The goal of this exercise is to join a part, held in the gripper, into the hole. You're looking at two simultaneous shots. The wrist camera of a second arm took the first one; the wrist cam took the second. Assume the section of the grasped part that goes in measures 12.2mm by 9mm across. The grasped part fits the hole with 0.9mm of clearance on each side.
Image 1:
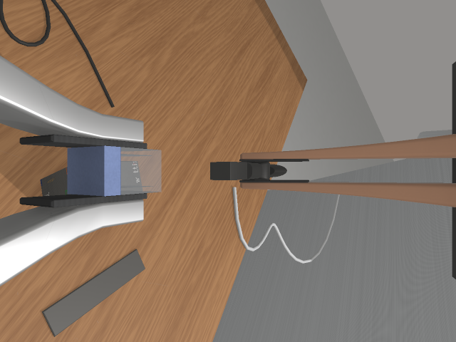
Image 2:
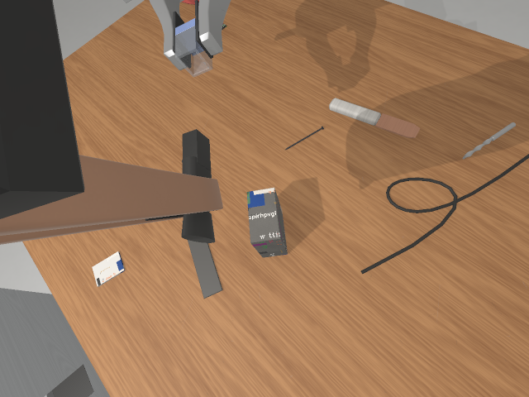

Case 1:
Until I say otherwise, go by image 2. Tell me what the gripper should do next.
It's lined up and straight, so guide it straight in.
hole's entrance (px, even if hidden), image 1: (142, 171)
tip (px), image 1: (220, 171)
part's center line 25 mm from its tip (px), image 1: (244, 170)
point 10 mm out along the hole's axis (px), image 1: (161, 171)
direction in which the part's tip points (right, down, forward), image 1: [-0.52, 0.00, -0.85]
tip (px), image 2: (196, 136)
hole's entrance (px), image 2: (194, 63)
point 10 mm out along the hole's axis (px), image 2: (194, 76)
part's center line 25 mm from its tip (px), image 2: (197, 178)
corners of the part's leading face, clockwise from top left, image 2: (183, 133), (196, 129), (208, 139), (196, 143)
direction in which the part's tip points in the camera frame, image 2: [-0.11, -0.94, 0.33]
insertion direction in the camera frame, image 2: [-0.11, -0.94, 0.33]
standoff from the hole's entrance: 5.1 cm
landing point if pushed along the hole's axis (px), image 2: (194, 63)
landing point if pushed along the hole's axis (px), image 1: (143, 171)

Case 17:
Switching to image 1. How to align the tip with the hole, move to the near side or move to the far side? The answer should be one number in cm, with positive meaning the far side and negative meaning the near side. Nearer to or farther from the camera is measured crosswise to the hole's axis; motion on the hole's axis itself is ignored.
0.0
